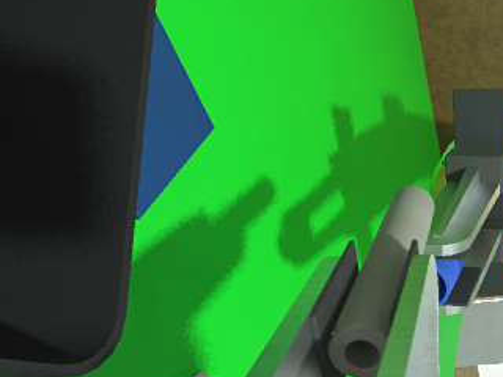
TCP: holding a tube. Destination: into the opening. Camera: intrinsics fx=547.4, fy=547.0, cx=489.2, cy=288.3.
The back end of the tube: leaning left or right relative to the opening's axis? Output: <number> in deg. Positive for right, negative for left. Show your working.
Tip at (412, 206)
50 mm back along its center line: (384, 289)
If it were straight, that would be at (351, 272)
The difference has a component of 29.9 px right
At about 4.29 px/mm, that's 29.9 / 4.29 = 7.0 mm
Its back end leans asin(7.0 / 50) = 8° that way, so its tip points left
So: 8
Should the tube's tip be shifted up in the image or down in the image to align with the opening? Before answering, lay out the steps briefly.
Tip at (412, 206), opening at (426, 287)
Gap along the axis ≈ 2.8 mm
Pushed straight in, it lands at (415, 203)
Its miss has a component of 83.2 px up in the image
Scale that way ≈ 2.92 px/mm
Offset = 83.2 / 2.92 = 28.5 mm
So: down
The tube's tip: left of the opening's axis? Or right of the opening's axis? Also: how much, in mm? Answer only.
1.9 mm left
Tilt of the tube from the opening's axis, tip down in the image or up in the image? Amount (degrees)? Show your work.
Tip at (412, 206)
50 mm back along its center line: (384, 289)
If it were straight, that would be at (351, 272)
The difference has a component of 16.6 px down in the image
At about 4.06 px/mm, that's 16.6 / 4.06 = 4.1 mm
Its back end leans asin(4.1 / 50) = 5° that way, so its tip points up in the image
So: 5 degrees up
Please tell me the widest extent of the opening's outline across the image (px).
42
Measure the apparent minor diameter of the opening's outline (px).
36
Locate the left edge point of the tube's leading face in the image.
(391, 206)
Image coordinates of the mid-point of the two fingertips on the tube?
(388, 280)
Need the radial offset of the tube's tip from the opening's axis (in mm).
28.6
